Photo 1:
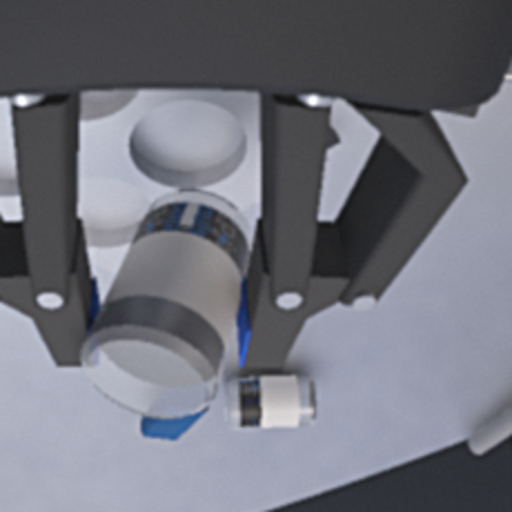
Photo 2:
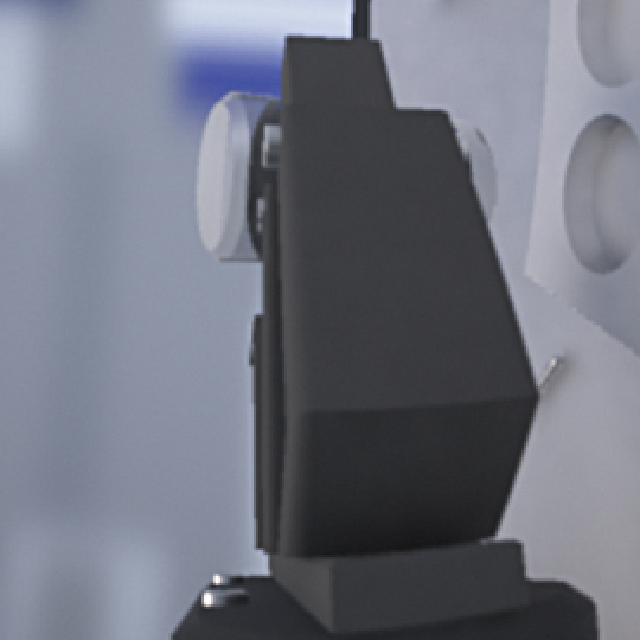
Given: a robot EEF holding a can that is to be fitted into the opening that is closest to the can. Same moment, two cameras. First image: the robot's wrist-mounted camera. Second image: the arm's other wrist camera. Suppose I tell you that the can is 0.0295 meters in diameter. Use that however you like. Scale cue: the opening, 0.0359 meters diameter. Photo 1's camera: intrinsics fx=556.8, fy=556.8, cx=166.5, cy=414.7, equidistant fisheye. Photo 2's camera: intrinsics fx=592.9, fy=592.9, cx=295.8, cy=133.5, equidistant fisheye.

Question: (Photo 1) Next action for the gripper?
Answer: Tilt the can's back end 14° right and 11° farther from the camera, pivoting on its leading end. Then guide it straight in.
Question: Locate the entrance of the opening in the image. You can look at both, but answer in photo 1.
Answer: [188, 147]
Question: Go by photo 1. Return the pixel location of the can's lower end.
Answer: [198, 231]
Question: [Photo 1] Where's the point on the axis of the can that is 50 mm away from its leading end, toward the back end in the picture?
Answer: [147, 376]
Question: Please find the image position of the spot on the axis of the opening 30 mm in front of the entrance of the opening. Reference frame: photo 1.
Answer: [190, 217]
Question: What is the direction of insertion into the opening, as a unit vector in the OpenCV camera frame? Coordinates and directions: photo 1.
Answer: [0.00, -0.92, 0.39]
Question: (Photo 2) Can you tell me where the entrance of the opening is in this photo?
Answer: [601, 194]
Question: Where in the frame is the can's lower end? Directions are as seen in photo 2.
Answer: [457, 191]
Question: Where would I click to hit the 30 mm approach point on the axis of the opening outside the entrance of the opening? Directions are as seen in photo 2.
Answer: [481, 189]
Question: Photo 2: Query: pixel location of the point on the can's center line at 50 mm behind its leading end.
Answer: [221, 176]
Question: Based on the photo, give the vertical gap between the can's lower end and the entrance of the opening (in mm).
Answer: 34.4 mm
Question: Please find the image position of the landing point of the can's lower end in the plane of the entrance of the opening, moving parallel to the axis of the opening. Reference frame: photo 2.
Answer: [596, 196]
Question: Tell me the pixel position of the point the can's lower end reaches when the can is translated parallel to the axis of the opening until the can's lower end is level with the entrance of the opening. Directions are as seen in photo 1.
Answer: [194, 149]
